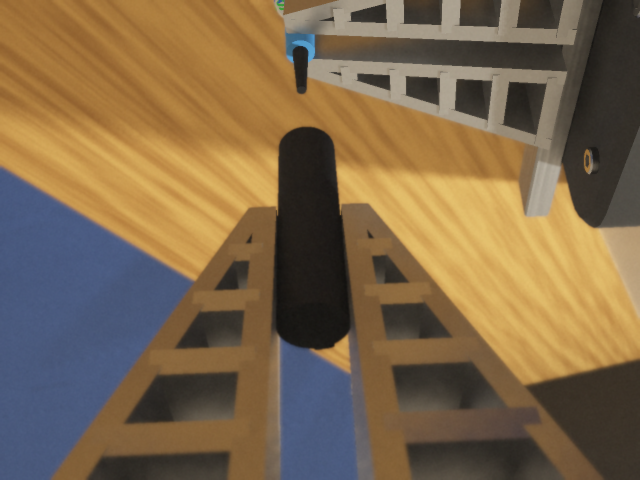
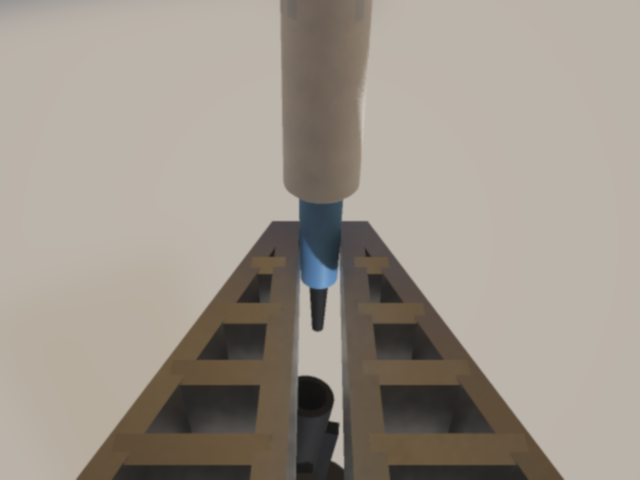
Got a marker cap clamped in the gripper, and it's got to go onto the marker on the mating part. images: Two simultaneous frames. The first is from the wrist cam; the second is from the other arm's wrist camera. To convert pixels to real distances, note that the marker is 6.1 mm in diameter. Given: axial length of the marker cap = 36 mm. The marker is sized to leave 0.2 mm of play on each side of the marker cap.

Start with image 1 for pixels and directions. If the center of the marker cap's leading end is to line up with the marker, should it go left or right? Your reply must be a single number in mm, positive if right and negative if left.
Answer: -0.5
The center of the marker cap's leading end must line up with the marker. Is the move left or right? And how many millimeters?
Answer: Left, 0.5 mm
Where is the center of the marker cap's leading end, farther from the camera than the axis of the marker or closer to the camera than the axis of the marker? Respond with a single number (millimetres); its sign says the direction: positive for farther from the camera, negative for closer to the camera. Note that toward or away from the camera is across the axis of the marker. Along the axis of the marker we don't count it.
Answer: -1.3
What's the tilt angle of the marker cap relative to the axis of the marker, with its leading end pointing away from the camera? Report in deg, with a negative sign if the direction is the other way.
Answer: +9
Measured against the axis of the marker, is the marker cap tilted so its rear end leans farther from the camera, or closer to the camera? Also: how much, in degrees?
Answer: Closer, 9°
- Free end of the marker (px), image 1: (301,90)
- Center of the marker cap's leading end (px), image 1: (306,148)
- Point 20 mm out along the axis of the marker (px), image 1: (304,172)
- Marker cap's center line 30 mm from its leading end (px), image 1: (311,288)
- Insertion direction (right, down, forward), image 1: [-0.04, -0.80, 0.60]
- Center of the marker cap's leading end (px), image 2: (308,394)
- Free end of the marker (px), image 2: (317,327)
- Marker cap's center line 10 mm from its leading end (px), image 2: (300,430)
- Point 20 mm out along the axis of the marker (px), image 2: (315,406)
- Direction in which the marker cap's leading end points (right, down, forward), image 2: [0.17, -0.79, -0.60]
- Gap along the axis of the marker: 16.0 mm
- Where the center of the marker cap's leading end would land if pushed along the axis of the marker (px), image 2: (309,330)
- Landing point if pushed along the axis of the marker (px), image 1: (304,84)
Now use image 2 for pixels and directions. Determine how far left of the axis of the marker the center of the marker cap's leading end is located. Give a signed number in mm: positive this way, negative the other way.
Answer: +1.2
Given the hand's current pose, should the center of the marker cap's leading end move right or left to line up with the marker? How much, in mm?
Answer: Right, 1.2 mm
